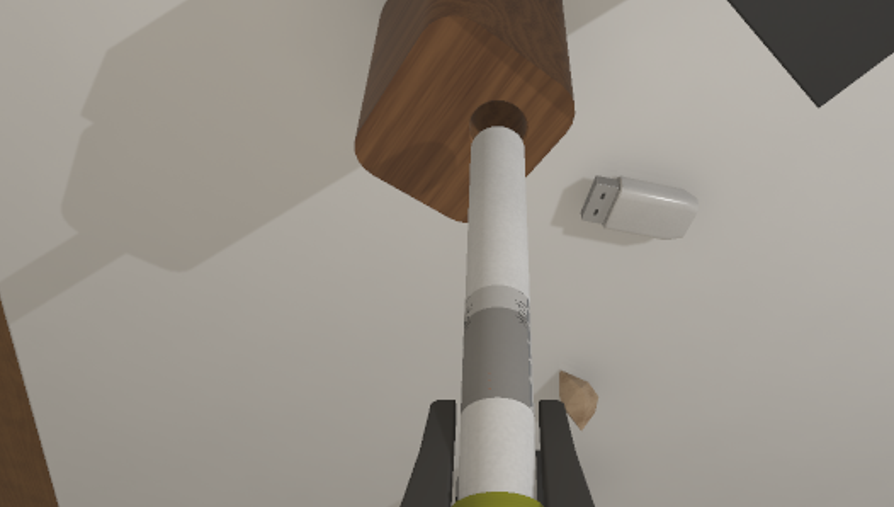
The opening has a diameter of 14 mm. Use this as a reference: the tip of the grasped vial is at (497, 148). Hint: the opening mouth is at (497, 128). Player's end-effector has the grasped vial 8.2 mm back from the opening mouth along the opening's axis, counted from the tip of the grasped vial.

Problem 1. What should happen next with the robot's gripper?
It's lined up and straight, so slide it straight in.
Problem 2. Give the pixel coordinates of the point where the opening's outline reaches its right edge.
(526, 128)
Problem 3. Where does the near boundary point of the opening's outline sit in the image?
(497, 101)
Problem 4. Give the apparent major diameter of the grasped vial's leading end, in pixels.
48 px
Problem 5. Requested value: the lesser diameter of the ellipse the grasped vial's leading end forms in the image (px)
42 px
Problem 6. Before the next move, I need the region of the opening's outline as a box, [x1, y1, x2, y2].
[469, 101, 526, 153]
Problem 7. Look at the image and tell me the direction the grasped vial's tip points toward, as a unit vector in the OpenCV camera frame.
[0.00, -0.81, 0.59]
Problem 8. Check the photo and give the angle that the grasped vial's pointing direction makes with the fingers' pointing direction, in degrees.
9.4°
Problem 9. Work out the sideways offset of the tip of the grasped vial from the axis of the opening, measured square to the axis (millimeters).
0.2 mm
